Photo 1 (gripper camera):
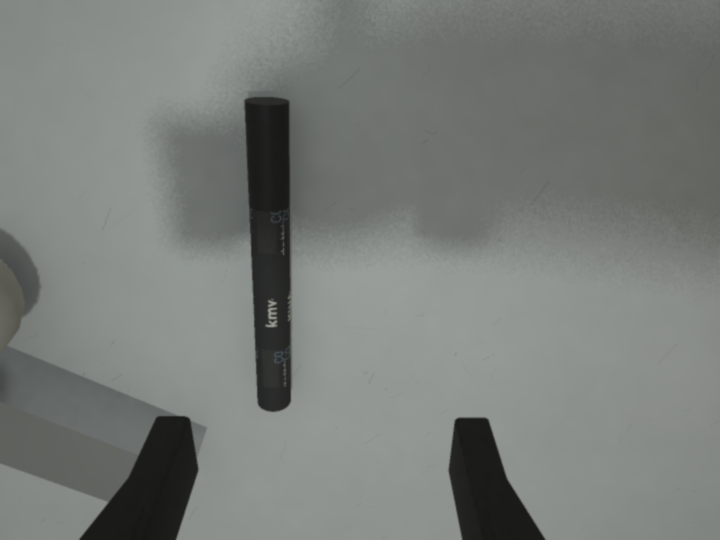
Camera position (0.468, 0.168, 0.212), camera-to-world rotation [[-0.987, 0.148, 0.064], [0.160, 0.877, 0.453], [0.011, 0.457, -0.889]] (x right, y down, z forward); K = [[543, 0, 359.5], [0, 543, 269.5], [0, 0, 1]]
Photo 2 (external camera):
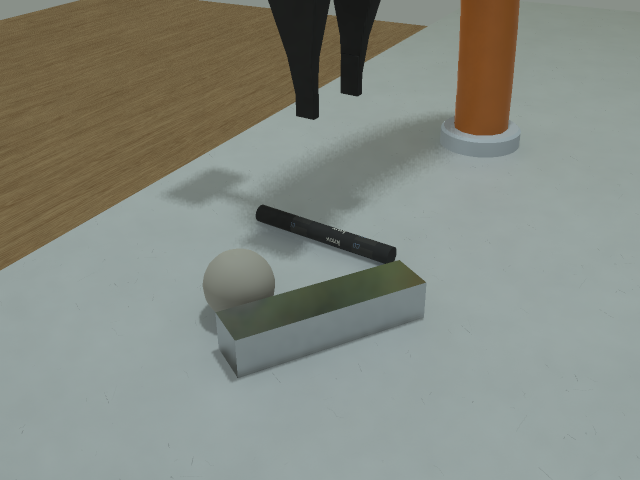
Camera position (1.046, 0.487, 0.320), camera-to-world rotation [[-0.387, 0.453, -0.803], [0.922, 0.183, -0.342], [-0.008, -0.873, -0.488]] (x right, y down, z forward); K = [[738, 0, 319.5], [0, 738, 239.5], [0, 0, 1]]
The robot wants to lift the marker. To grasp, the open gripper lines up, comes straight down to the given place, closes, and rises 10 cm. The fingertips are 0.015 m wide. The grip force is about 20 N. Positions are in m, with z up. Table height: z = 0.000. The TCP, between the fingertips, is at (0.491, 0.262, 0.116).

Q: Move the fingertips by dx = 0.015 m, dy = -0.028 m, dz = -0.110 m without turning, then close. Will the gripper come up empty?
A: No.

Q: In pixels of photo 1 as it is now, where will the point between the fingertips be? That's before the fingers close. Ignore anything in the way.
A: (285, 190)

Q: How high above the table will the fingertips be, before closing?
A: 0.006 m

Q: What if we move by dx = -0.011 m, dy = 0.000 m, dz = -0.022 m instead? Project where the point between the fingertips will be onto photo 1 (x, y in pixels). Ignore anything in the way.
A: (368, 379)

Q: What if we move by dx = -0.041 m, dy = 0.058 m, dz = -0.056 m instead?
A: (468, 431)

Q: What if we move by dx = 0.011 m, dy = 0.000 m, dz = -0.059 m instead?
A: (300, 317)
